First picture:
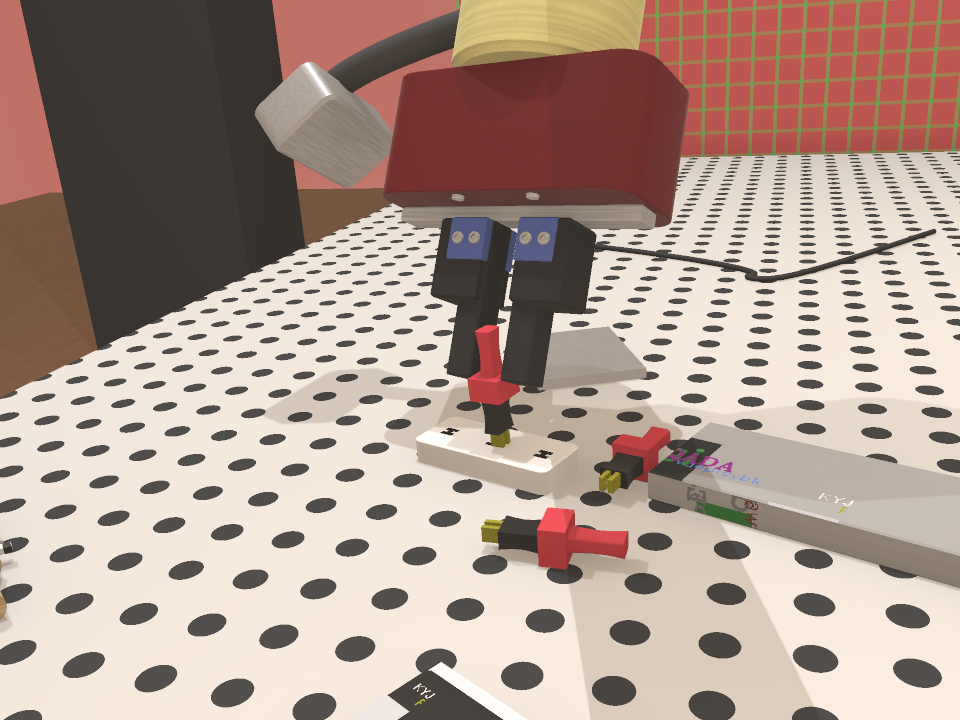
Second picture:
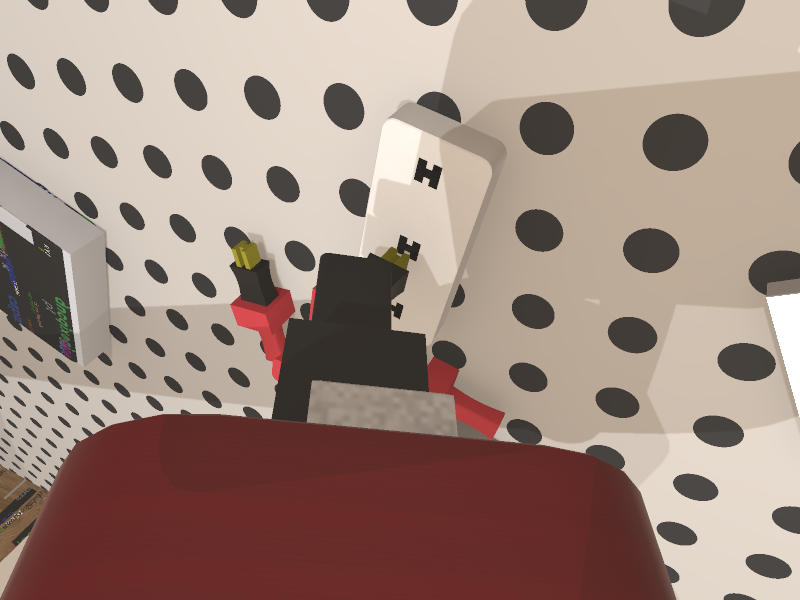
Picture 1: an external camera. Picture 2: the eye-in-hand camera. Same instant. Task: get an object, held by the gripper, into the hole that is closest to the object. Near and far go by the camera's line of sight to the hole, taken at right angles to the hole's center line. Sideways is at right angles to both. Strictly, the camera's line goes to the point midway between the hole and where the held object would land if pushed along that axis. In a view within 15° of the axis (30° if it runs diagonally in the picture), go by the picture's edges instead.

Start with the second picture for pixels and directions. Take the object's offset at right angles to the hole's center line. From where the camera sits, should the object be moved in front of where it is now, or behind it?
in front
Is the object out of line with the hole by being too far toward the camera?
No
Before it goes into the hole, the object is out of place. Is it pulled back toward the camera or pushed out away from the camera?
Pushed out
